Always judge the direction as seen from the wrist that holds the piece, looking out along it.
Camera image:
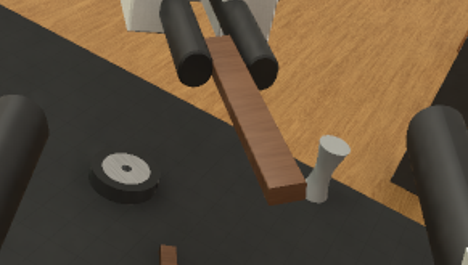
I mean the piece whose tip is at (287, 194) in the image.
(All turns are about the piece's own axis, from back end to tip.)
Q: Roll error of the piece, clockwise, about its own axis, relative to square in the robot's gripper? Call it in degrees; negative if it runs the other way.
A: 12
